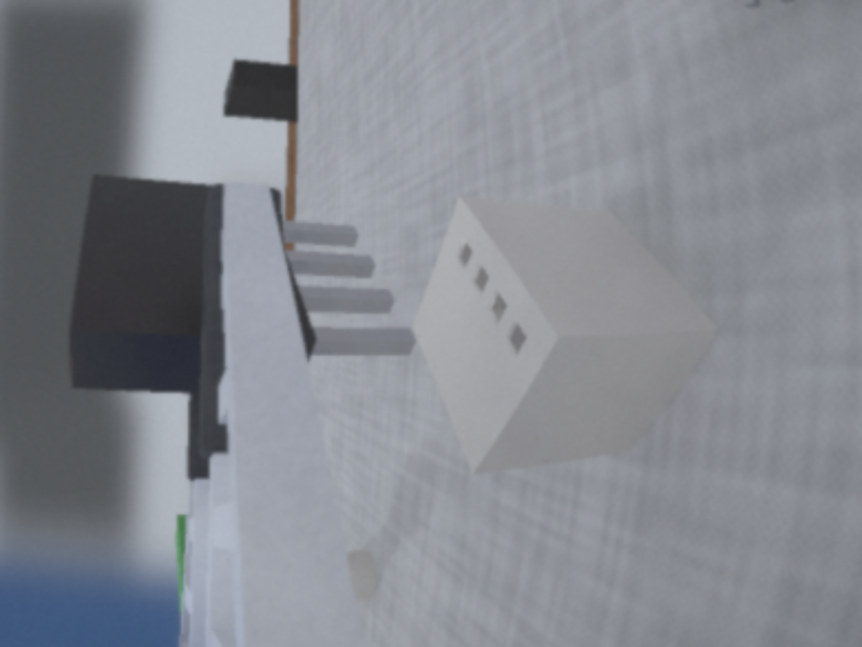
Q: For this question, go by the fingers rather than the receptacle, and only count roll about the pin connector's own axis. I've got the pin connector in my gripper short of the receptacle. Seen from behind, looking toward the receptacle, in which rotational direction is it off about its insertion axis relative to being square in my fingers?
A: Counter-clockwise

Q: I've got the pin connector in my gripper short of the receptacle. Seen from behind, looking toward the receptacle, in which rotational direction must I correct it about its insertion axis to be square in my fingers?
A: Clockwise

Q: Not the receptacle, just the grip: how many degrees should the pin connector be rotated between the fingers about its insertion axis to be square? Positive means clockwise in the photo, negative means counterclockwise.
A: 27°

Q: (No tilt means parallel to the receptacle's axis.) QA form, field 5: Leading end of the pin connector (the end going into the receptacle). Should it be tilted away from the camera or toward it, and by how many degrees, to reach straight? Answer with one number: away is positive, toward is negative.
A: -6°

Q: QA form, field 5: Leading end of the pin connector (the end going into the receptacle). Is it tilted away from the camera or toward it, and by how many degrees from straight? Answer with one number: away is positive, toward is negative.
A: 6°

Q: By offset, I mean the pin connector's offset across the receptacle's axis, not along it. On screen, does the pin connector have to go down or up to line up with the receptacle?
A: Down

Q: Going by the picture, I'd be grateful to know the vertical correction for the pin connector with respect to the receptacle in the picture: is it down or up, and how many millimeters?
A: Down, 0.9 mm

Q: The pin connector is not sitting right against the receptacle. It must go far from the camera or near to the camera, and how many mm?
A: Far from the camera, by 13.5 mm.

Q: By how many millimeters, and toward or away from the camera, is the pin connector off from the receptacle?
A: 13.5 mm toward the camera.

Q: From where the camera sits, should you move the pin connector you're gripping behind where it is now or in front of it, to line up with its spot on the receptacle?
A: Behind
